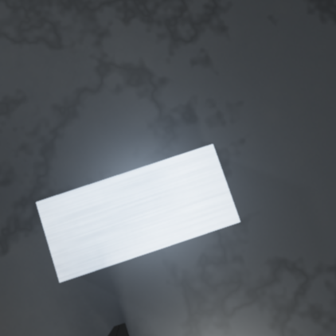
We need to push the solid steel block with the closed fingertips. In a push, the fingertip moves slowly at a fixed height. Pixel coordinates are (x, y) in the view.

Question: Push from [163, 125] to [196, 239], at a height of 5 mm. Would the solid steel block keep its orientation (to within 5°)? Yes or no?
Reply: No
